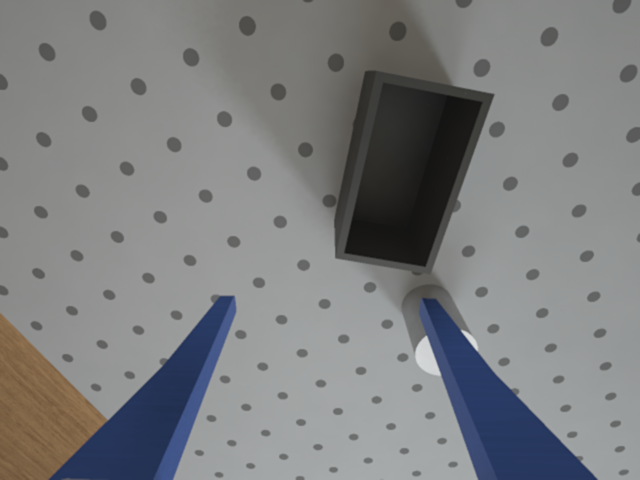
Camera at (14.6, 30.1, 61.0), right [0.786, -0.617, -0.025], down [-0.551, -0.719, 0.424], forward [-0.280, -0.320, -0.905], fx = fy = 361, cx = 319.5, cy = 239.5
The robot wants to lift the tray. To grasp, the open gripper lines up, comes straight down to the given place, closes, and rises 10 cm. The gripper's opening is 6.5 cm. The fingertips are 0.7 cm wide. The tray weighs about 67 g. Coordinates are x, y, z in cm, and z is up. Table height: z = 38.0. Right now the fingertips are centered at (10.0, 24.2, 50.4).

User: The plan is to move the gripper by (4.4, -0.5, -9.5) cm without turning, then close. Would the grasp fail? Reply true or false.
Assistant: false
